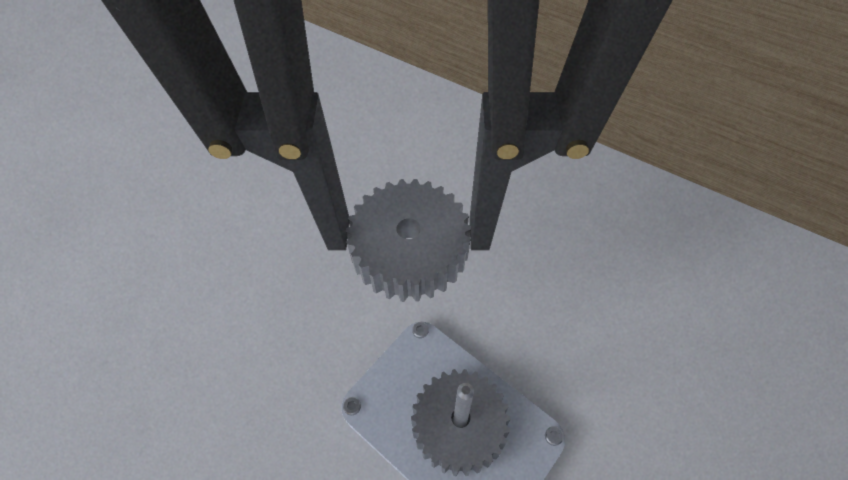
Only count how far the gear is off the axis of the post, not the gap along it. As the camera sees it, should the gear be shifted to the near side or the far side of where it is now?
the near side

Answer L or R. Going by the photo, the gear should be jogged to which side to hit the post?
R

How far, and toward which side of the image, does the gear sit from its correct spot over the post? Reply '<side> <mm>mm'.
left 18mm
